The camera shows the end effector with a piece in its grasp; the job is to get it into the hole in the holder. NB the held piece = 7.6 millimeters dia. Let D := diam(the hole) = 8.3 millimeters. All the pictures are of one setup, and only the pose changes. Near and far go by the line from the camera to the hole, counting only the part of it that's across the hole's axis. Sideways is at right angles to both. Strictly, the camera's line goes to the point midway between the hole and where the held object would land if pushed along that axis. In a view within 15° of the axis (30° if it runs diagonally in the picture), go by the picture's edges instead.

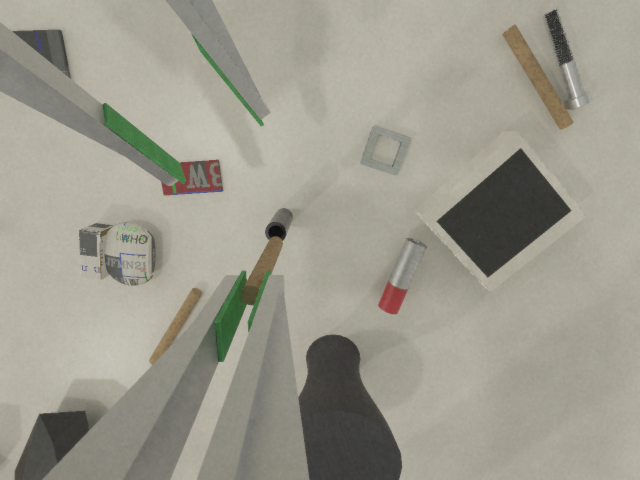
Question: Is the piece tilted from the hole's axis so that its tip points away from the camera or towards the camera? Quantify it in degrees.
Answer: 0.0 degrees

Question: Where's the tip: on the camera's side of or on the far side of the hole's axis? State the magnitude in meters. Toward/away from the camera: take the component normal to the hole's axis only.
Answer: 0.0019 m to the far side
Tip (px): (275, 243)
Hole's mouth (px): (275, 232)
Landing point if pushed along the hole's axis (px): (278, 237)
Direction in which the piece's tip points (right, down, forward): [0.02, -0.27, 0.96]

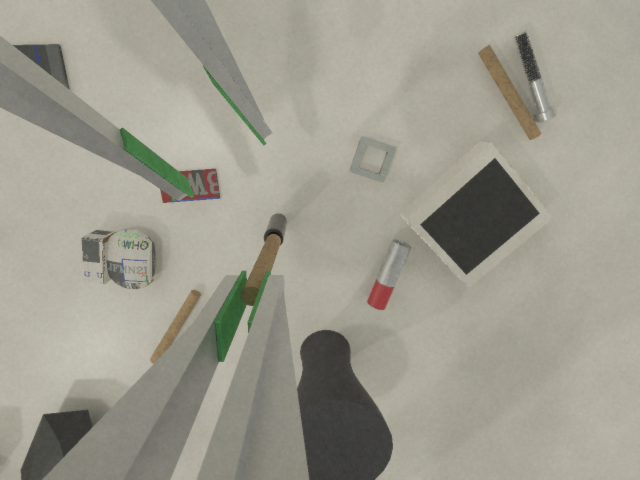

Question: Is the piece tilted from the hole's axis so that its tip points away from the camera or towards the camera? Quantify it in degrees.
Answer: 0.8 degrees towards

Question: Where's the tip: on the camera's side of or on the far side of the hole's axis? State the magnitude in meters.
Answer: 0.0067 m to the camera's side
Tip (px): (273, 241)
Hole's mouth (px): (273, 238)
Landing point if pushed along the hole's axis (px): (277, 228)
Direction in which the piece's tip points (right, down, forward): [0.00, -0.29, 0.96]

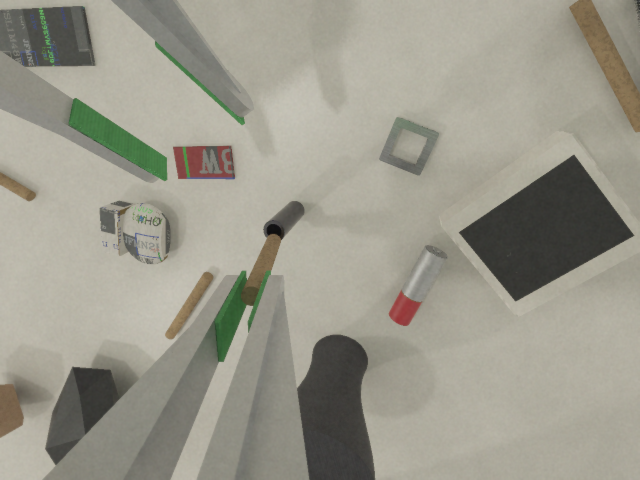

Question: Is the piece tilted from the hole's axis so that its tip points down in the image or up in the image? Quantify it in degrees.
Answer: 3.6 degrees down

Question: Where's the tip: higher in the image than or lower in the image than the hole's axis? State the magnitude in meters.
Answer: 0.0050 m lower
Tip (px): (273, 241)
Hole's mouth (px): (273, 231)
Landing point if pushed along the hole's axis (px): (274, 240)
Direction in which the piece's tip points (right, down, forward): [0.00, -0.29, 0.96]

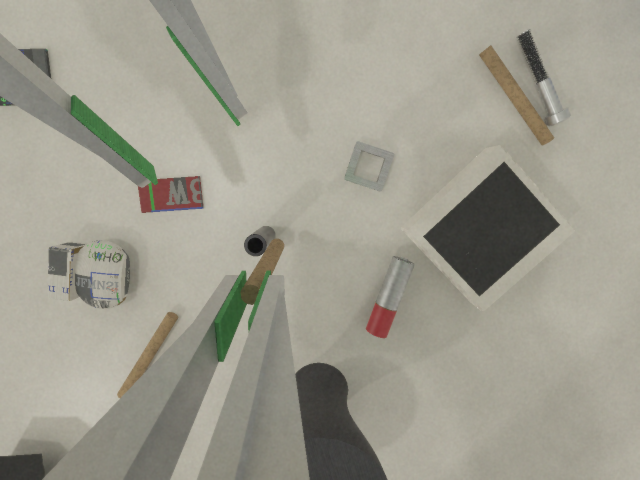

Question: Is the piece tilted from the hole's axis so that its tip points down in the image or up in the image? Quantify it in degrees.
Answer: 6.1 degrees up

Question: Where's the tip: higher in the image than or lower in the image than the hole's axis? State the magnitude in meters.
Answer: 0.0000 m
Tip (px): (277, 245)
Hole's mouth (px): (255, 245)
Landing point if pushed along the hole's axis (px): (277, 245)
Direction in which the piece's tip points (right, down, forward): [0.03, -0.25, 0.97]
